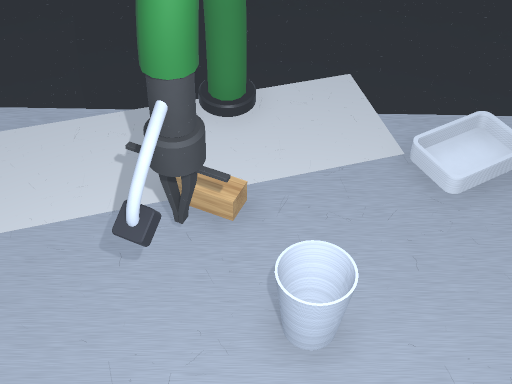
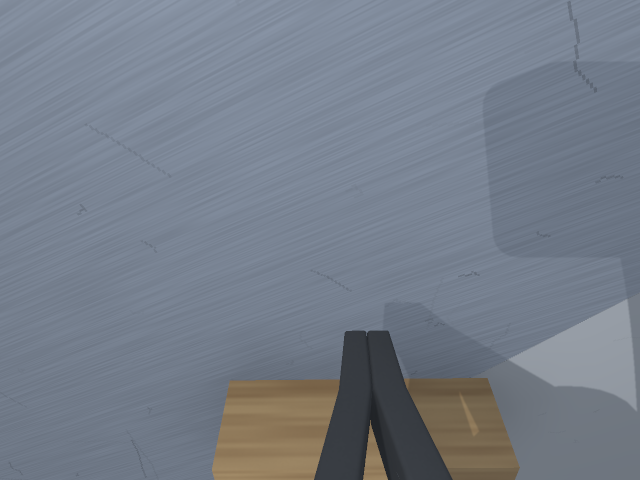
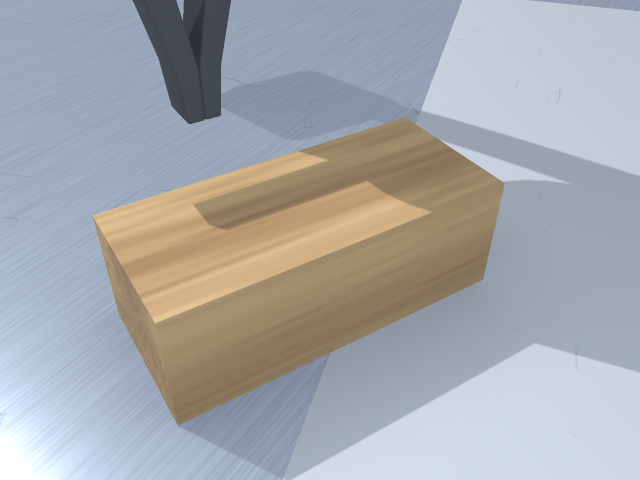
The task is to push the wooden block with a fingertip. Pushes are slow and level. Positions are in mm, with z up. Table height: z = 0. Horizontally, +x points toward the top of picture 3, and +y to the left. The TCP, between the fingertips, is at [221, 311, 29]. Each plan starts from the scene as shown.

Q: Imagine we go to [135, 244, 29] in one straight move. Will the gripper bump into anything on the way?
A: Yes

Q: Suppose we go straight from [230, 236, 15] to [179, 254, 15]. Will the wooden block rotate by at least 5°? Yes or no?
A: Yes

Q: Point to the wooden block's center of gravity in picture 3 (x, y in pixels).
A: [306, 250]

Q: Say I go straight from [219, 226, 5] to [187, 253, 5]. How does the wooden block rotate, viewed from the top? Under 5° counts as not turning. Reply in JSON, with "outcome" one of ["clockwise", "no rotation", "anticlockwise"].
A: {"outcome": "no rotation"}

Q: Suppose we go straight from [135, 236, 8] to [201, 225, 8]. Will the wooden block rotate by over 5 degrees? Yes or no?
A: Yes

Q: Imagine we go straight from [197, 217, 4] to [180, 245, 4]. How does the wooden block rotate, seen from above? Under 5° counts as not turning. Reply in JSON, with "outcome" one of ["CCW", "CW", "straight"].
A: {"outcome": "straight"}
